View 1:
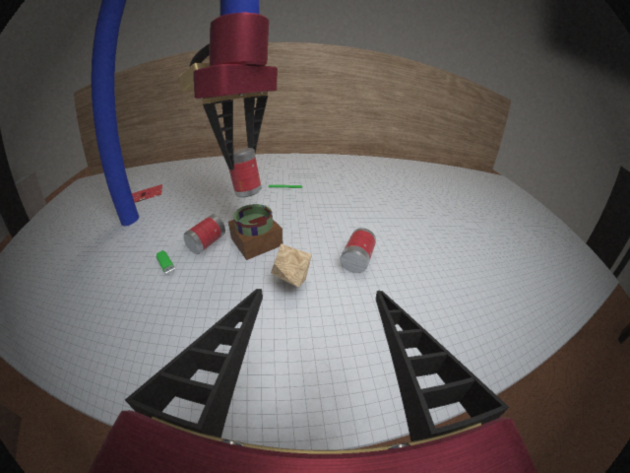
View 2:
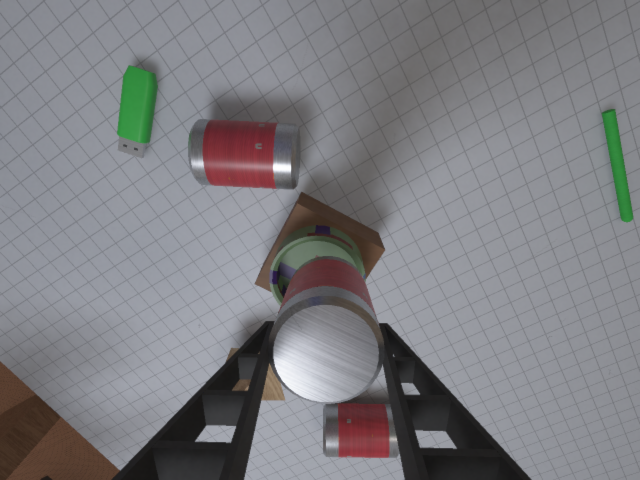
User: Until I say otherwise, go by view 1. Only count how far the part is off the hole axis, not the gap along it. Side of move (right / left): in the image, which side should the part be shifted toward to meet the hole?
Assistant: Right

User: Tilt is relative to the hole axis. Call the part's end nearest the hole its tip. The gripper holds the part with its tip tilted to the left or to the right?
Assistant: The tip is tilted to the right.

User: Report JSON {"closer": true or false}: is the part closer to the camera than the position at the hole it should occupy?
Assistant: {"closer": false}

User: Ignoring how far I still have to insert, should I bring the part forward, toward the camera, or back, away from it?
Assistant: I should bring it forward.

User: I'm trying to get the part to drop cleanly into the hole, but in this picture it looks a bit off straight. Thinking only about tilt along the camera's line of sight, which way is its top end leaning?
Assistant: Away from the camera

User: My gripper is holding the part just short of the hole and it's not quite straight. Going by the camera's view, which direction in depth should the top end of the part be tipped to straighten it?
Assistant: Toward the camera
